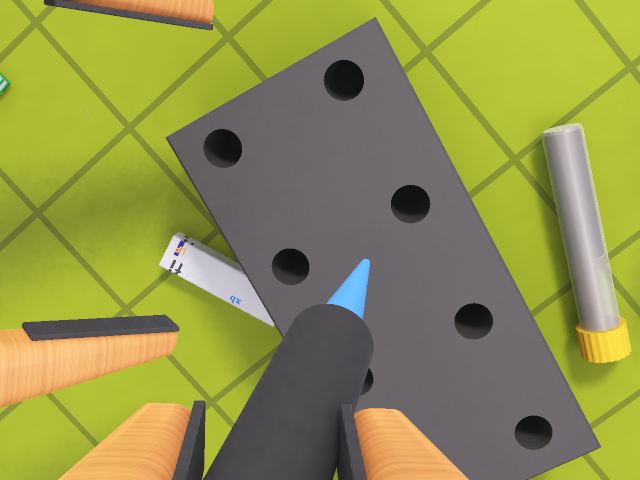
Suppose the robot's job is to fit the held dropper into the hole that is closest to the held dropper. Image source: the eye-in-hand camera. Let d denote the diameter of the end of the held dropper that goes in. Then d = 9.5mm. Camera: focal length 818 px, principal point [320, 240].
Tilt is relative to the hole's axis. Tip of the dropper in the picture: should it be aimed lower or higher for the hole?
lower
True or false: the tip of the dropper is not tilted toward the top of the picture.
False
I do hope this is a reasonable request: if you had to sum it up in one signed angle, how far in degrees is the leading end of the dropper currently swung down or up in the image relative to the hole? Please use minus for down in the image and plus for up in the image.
+6°
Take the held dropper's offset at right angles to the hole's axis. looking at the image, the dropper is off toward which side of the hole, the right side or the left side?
the left side
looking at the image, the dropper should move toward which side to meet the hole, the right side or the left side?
the right side
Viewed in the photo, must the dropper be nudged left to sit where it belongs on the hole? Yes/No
No
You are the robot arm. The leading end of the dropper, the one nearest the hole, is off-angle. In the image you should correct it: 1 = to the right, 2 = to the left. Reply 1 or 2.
2
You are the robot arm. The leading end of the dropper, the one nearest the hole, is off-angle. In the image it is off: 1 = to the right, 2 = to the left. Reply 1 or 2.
1
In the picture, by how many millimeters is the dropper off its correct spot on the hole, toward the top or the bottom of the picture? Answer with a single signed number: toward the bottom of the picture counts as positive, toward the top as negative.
+1.1 mm
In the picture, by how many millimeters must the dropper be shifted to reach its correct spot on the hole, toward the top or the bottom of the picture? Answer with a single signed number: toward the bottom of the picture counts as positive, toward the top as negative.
-1.1 mm
